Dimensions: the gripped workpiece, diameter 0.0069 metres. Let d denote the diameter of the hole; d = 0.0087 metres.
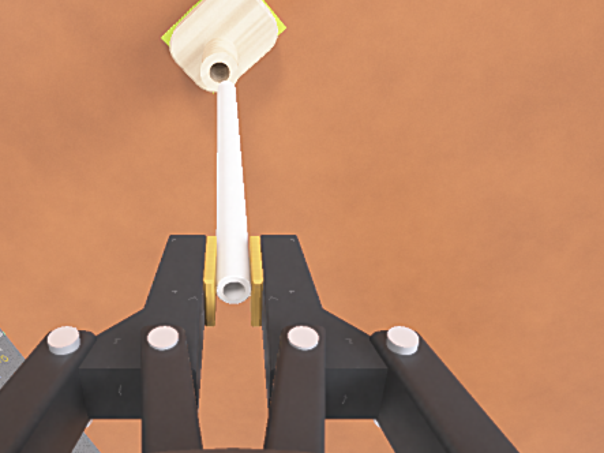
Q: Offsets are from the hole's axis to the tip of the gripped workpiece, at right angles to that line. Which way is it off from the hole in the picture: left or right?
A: Right
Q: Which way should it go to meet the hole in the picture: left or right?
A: Left
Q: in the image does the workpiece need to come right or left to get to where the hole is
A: left
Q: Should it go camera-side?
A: Yes.
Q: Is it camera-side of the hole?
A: No.
